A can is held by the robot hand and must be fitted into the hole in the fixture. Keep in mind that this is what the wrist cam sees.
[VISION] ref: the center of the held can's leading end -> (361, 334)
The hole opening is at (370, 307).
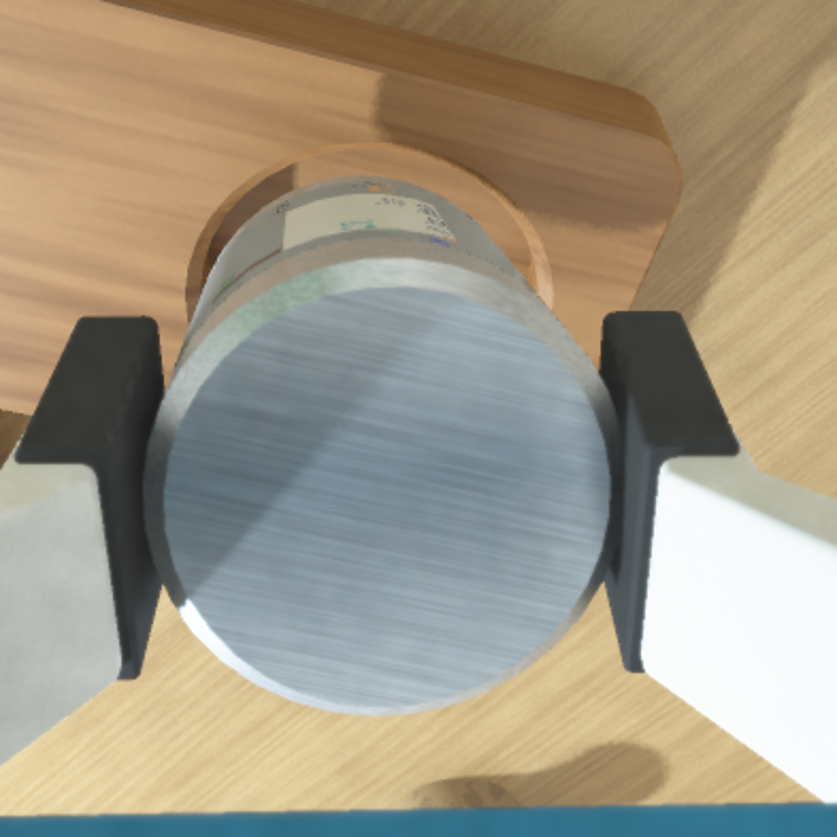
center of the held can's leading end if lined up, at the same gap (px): (369, 374)
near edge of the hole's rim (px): (372, 155)
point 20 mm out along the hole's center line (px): (369, 391)
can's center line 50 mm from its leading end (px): (383, 465)
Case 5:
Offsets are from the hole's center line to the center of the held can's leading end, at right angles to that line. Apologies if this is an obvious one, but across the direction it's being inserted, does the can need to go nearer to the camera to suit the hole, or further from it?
further
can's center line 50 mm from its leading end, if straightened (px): (355, 625)
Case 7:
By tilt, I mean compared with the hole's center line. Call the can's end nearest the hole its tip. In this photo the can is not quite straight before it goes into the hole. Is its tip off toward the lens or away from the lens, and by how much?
Away from the lens, 21°
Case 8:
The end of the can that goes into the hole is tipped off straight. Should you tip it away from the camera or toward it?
toward
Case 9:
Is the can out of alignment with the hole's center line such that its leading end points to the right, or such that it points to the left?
left
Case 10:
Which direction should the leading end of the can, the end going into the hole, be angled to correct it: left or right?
right
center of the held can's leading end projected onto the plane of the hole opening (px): (362, 268)
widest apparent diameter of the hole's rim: 339 px
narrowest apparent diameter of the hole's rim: 281 px
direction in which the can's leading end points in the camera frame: [-0.09, -0.22, 0.97]
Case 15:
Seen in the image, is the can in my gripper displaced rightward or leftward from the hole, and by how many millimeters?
Leftward, 1.2 mm
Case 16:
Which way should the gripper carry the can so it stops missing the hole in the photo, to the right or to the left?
It should carry it to the right.
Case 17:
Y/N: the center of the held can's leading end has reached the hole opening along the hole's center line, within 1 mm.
no
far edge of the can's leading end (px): (361, 471)
